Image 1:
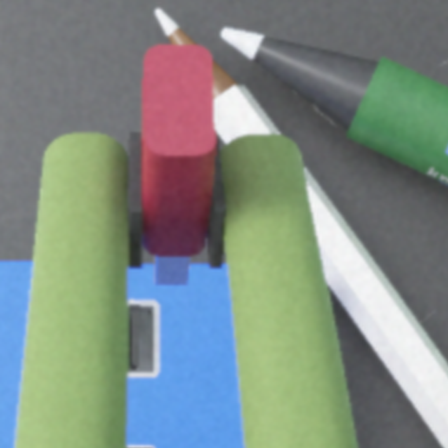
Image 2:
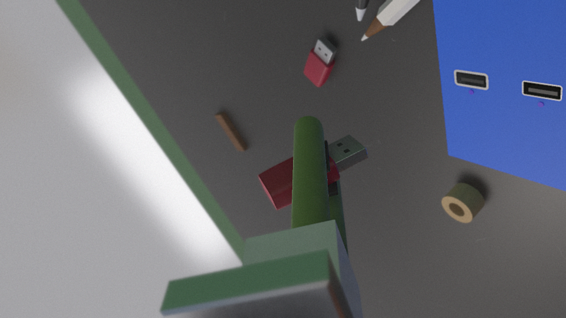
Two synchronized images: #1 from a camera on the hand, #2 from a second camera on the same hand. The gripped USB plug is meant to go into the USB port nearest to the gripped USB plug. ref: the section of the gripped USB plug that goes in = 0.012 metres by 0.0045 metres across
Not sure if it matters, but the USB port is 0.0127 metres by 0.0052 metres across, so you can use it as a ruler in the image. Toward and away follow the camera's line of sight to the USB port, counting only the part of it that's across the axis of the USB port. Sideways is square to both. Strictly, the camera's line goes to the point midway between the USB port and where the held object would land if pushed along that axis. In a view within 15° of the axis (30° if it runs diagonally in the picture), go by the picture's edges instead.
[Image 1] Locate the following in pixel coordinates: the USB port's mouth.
[140, 338]
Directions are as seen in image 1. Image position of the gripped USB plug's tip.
[170, 247]
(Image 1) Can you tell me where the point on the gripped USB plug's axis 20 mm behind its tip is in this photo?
[175, 171]
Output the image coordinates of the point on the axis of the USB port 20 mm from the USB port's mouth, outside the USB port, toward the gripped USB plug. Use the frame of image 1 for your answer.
[147, 326]
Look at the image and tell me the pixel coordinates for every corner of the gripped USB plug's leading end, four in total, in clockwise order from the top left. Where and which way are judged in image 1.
[154, 210], [185, 210], [187, 286], [154, 286]
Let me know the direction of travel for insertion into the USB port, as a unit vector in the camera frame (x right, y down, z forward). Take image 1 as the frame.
[-0.01, 0.24, 0.97]
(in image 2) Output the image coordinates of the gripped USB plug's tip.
[358, 145]
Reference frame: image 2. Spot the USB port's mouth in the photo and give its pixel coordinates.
[470, 79]
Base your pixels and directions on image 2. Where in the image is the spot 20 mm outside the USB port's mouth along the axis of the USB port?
[439, 103]
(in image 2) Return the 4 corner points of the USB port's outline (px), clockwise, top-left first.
[455, 71], [486, 75], [486, 88], [456, 83]
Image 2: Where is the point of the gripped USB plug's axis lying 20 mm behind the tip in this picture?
[308, 171]
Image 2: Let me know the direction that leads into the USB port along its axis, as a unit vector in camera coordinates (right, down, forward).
[0.75, -0.52, 0.41]
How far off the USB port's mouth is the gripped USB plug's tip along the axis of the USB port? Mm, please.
56 mm
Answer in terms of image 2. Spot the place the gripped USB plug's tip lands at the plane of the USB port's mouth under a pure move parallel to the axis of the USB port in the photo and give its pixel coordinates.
[455, 75]
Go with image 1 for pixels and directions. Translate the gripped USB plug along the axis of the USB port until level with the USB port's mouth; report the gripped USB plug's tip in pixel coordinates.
[145, 302]
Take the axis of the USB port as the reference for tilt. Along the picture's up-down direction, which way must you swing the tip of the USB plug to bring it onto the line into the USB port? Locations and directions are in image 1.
Upward
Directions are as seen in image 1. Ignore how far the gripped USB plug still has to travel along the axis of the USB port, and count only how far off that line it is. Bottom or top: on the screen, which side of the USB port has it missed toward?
top
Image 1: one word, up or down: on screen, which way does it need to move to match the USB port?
down
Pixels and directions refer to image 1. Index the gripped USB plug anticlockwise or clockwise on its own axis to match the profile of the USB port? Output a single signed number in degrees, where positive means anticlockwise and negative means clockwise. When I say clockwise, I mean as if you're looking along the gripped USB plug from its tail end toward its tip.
0
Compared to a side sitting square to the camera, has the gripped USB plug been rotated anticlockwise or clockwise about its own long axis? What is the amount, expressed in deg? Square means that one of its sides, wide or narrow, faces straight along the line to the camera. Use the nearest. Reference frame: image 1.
4° anticlockwise
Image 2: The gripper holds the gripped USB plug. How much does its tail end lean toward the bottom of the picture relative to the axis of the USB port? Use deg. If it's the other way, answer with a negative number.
-9
